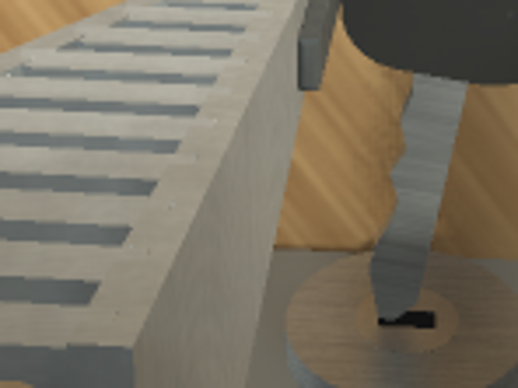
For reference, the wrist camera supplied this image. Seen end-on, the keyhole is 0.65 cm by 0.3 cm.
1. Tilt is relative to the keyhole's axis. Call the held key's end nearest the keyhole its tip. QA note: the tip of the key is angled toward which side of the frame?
Left
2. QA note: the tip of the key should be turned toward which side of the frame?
Right
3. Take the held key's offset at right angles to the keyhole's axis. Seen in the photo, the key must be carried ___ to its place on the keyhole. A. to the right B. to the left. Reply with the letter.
A
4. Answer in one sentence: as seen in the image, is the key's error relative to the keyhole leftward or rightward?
Its error is leftward.
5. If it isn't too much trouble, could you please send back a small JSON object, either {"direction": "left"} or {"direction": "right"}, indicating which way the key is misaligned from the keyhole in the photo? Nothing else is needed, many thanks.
{"direction": "left"}
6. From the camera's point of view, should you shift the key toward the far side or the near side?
The far side
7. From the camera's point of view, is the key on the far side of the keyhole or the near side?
The near side
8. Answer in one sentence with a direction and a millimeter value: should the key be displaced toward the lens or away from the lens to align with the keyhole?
It should be displaced 1 mm away from the lens.
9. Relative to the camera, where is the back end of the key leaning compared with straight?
Toward the camera
